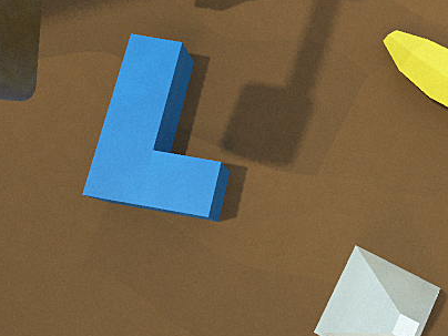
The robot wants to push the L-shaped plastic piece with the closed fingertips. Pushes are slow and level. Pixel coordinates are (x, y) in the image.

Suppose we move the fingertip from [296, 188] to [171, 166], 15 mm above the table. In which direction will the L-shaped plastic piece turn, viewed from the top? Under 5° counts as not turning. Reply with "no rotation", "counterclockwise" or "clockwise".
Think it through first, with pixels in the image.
In the image, it goes mostly left.
The center of mass is at [155, 140].
The push's line passes below the center of mass.
Pushing left, below the center of mass, turns it clockwise.
Answer: clockwise
